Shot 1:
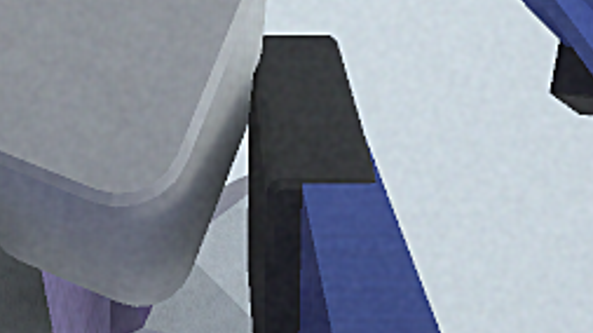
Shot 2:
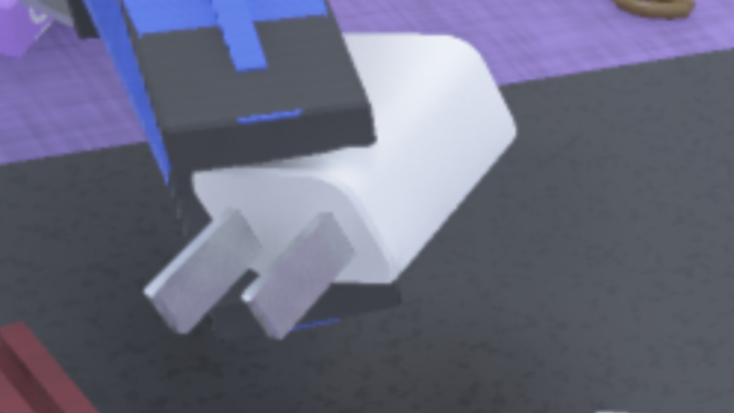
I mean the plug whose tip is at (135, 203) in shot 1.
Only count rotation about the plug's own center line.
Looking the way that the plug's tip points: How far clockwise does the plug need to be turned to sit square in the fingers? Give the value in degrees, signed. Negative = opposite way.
-22

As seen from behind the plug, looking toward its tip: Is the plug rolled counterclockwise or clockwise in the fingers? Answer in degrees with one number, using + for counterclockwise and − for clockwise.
-22

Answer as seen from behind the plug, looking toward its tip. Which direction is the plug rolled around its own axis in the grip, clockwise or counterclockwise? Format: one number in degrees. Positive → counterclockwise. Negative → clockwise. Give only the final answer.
-22

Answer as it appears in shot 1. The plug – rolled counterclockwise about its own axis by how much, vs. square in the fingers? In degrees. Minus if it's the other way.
-22

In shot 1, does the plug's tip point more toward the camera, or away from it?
Away
